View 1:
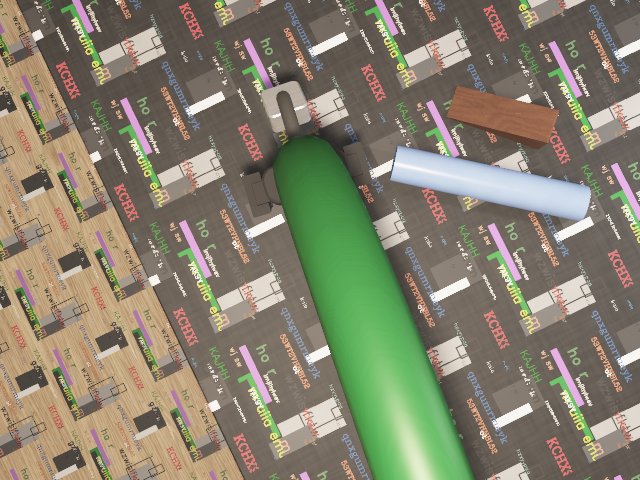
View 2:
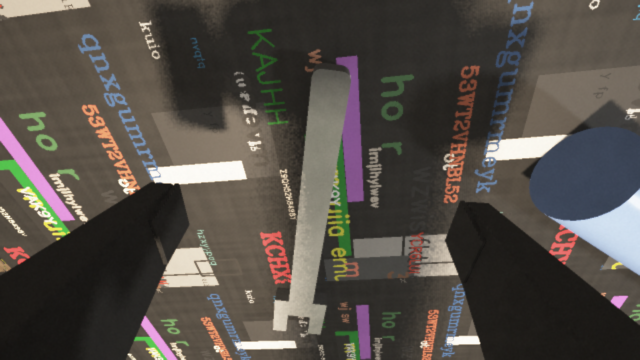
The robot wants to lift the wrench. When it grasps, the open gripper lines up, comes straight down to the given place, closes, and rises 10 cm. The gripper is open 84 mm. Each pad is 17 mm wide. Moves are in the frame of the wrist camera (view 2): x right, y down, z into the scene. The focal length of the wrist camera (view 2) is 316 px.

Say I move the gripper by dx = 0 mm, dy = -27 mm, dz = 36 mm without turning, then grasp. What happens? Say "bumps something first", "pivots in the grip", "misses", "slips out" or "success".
success

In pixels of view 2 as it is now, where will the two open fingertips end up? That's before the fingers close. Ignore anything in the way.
[221, 135] and [417, 147]
